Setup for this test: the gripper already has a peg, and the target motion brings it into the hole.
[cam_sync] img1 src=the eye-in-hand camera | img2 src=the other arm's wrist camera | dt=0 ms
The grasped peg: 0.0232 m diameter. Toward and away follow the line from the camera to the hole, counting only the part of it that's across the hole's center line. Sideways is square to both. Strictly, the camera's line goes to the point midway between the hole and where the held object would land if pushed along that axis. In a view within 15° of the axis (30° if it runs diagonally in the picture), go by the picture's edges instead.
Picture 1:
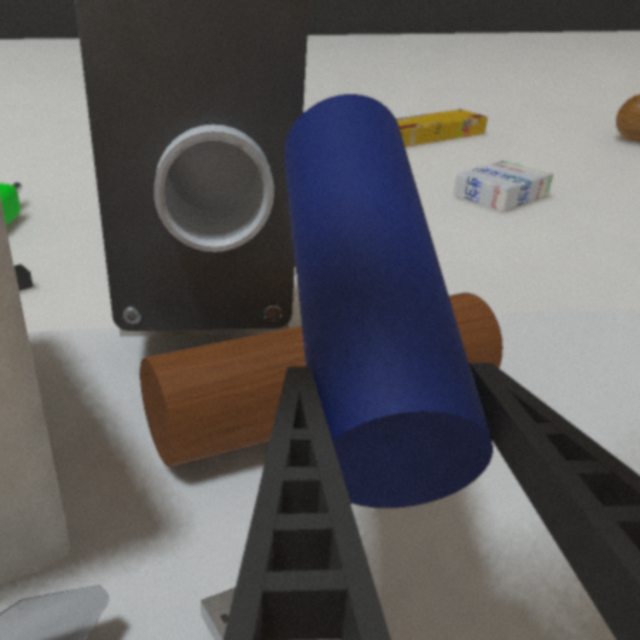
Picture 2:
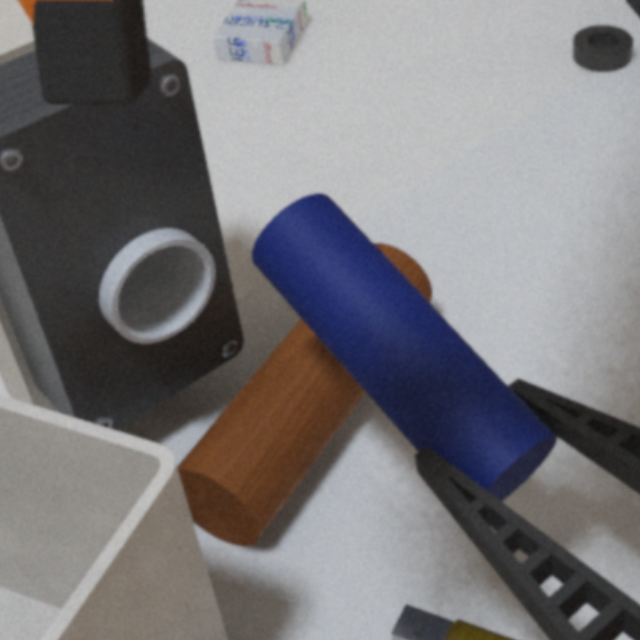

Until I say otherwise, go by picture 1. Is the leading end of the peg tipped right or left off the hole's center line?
right

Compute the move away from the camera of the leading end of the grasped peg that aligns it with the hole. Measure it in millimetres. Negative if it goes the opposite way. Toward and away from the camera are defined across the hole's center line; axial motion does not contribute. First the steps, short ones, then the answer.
Picture 1: leading end at [342, 150], hole at [214, 194]
Picture 2: leading end at [293, 231], hole at [165, 292]
Let g be the gap along the axis, d the offset away from picture 1's camera, and s the offset to the right in picture 1
s ≈ 28.7 mm
In picture 1 it looks -7.5 mm out along the axis: 0.31 g + 0.92 d - 0.26 s = -7.5
In picture 2 it looks 11.7 mm out along the axis: 0.72 g + 0.69 d + 0.09 s = 11.7
Solving: g = 18.8 mm, d = -6.4 mm
=> 6.4

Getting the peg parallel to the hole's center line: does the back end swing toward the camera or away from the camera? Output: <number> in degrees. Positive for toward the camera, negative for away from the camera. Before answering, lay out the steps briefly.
Leading end at [342, 150]
50 mm back along its center line: [377, 329]
If it were straight, that would be at [398, 248]
The difference has a component of 78.9 px away from the camera
At about 5.96 px/mm, that's 78.9 / 5.96 = 13.2 mm
Its back end leans asin(13.2 / 50) = 15° that way, so its leading end points toward the camera
=> 15

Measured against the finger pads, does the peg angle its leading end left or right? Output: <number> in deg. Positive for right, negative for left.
1
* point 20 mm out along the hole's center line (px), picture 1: [215, 225]
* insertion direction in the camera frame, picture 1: [-0.03, -0.60, 0.80]
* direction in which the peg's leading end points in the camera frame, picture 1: [-0.01, -0.80, 0.60]
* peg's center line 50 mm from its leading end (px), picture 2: [434, 387]
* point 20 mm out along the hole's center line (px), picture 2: [213, 335]
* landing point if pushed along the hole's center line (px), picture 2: [245, 195]
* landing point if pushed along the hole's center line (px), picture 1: [328, 127]
